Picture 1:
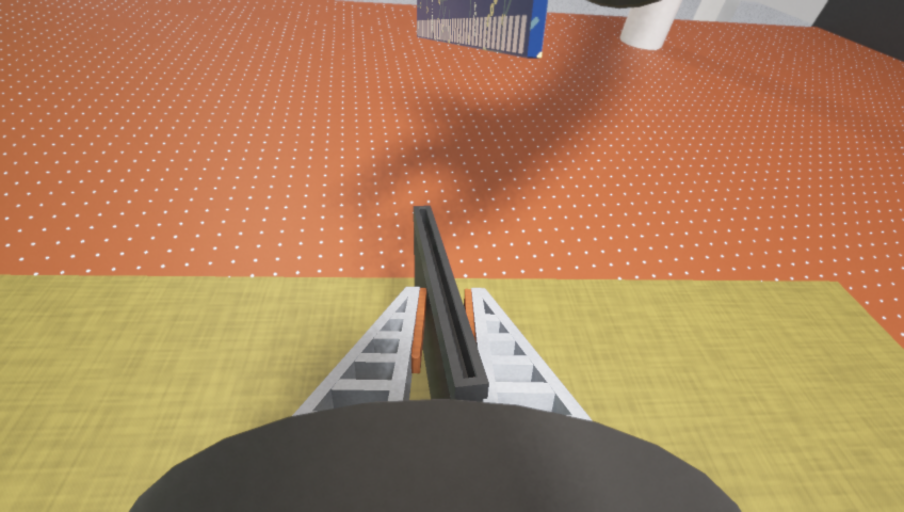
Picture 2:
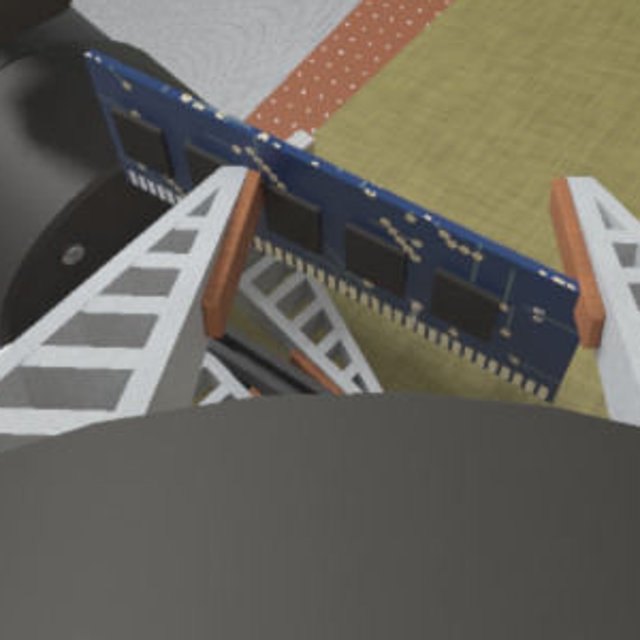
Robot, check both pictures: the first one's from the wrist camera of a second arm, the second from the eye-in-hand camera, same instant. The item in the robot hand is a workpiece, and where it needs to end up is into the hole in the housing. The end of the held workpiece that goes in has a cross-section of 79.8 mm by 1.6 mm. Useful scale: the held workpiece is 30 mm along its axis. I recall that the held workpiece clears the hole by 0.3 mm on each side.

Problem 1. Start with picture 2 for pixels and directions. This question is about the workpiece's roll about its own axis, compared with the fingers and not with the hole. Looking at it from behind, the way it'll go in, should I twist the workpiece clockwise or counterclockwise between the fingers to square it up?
counterclockwise
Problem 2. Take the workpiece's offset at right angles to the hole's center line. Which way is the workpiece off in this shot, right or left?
It's off to the left.
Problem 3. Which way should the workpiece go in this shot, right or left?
It should go right.
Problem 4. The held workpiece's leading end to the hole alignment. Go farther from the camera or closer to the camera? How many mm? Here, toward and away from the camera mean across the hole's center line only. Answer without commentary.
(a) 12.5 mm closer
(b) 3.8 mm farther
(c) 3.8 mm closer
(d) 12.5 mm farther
c
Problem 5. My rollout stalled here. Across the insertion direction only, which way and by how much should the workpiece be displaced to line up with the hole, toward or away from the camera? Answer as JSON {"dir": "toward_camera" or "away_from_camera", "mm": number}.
{"dir": "toward_camera", "mm": 3.8}
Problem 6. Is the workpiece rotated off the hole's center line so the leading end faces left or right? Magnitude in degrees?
0°
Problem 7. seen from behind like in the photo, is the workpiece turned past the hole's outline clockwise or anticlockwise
anticlockwise
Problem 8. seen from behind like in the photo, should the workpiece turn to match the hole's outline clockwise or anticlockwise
clockwise
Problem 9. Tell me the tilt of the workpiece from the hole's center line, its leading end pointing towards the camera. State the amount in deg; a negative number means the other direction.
0
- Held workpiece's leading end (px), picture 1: [451, 43]
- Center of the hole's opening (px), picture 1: [438, 265]
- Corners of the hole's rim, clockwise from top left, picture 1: [419, 209], [426, 209], [474, 371], [462, 372]
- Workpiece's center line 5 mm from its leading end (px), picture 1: [452, 13]
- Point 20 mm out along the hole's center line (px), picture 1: [440, 196]
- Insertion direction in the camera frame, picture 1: [-0.03, 0.87, 0.49]
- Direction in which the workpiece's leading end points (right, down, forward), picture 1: [-0.03, 0.87, 0.49]
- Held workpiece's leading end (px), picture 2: [323, 279]
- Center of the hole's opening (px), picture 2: [361, 427]
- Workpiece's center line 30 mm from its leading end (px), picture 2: [316, 162]
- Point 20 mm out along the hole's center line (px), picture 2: [362, 387]
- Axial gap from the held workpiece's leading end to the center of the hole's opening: 53.7 mm
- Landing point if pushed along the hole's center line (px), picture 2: [331, 411]
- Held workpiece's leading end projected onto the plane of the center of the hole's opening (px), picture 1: [445, 280]
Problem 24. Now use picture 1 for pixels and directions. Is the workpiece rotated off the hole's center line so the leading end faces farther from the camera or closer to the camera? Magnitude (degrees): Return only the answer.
0°
